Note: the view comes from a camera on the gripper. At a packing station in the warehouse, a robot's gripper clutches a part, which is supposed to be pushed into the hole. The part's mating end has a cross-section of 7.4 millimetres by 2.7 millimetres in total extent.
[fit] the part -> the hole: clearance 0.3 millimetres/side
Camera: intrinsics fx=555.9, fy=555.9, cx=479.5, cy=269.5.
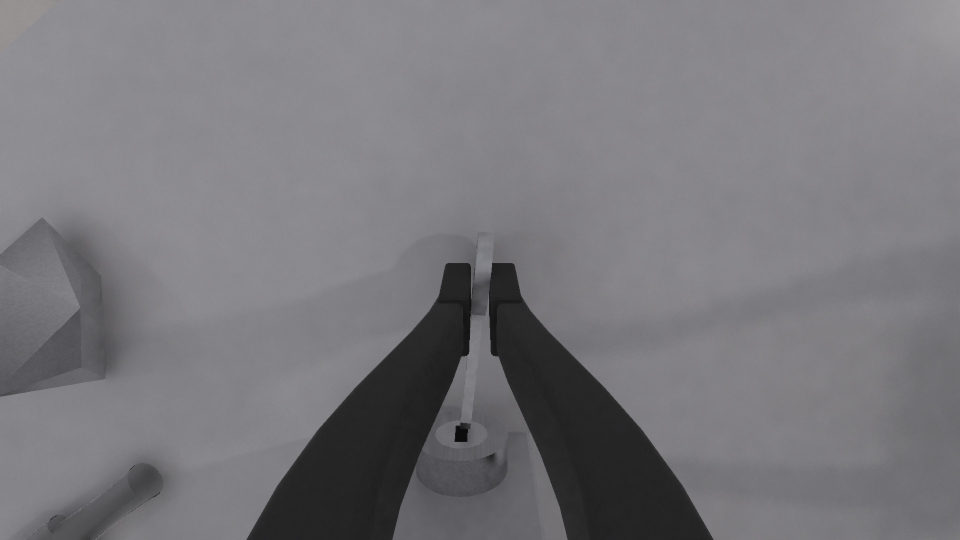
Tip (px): [465, 426]
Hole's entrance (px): [461, 433]
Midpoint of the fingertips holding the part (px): [479, 288]
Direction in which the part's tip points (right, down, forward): [-0.10, 0.97, 0.22]
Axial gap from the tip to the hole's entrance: 0 mm
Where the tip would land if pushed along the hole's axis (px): [465, 427]

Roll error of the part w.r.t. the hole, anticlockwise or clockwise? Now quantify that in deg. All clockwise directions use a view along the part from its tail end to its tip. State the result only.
0°

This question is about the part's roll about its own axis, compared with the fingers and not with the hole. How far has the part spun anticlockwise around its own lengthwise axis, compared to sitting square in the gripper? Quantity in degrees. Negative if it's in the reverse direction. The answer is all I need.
0

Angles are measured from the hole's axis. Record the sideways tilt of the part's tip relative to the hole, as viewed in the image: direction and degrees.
Left, 6°

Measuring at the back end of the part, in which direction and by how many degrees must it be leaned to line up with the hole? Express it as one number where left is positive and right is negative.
+6°

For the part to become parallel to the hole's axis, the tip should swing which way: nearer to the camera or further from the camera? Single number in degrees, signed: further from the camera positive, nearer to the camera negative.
2

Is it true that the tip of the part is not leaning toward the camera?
No
